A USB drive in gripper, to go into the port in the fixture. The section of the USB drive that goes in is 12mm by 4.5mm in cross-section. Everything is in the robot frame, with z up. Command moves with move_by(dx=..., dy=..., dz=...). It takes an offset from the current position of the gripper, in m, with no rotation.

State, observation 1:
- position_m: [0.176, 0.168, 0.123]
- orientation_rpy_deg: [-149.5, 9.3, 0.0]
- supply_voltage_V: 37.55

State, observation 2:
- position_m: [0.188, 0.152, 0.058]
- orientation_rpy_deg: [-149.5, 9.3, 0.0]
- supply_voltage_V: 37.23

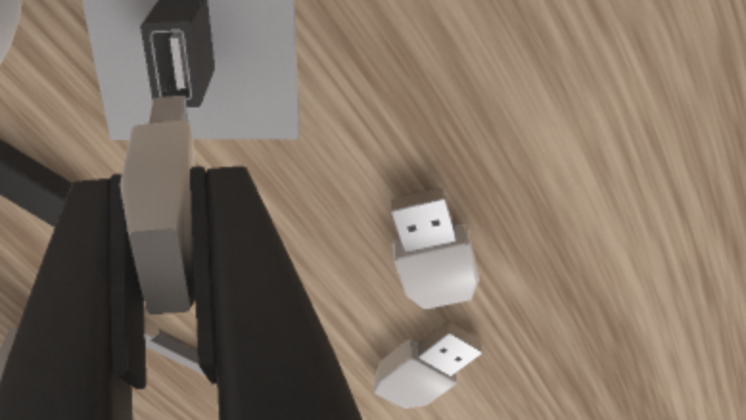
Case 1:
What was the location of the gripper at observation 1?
[0.176, 0.168, 0.123]
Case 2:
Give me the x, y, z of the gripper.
[0.188, 0.152, 0.058]
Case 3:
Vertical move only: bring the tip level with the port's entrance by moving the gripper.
move_by(dx=0.000, dy=0.000, dz=-0.022)
